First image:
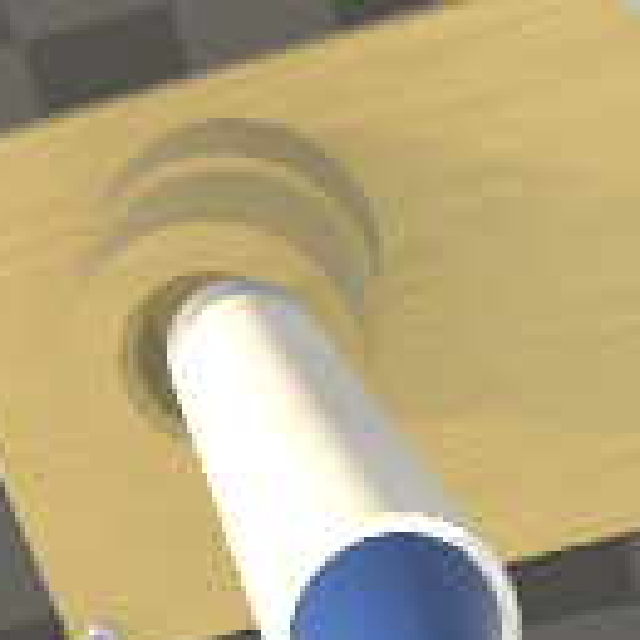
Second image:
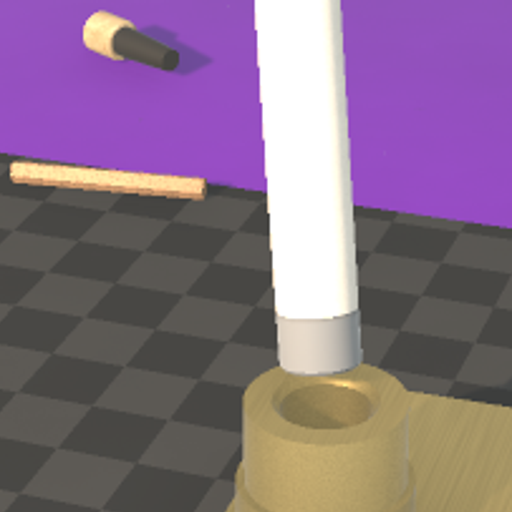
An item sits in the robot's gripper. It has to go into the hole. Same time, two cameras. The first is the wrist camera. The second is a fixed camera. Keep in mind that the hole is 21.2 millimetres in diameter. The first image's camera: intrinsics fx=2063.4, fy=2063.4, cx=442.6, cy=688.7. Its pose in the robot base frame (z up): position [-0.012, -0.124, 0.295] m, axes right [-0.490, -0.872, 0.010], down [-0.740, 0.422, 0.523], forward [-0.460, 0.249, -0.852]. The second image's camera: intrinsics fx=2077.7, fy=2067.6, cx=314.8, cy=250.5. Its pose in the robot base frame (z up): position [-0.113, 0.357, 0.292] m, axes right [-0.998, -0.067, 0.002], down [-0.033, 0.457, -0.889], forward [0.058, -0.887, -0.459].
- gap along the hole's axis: 5.8 mm
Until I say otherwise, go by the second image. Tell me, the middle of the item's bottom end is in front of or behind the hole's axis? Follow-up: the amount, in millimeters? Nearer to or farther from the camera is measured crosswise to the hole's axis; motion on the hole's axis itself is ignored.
5.6 mm behind
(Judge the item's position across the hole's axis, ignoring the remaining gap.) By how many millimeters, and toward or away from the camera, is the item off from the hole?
5.6 mm away from the camera.
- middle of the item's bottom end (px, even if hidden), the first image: (242, 351)
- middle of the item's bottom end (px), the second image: (321, 366)
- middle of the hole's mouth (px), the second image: (326, 400)
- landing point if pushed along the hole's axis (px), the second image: (320, 387)
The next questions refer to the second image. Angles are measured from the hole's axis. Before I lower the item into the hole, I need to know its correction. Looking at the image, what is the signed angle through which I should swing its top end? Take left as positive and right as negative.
-4°
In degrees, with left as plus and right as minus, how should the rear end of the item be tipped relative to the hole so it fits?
-4°
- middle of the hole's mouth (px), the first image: (216, 363)
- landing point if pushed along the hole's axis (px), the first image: (245, 333)
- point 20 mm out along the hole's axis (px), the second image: (326, 324)
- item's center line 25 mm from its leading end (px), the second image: (314, 260)
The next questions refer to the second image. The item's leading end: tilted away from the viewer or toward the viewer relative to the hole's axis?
toward
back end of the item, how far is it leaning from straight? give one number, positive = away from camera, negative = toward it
+15°
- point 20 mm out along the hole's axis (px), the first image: (202, 427)
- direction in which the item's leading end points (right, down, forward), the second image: [0.06, 0.98, 0.21]
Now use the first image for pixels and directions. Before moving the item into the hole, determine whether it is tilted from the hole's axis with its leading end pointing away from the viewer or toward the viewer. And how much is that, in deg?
14° away
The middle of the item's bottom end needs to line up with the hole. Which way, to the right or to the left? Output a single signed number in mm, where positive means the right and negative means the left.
-3.0
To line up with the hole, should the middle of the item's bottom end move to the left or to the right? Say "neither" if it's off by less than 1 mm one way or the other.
left
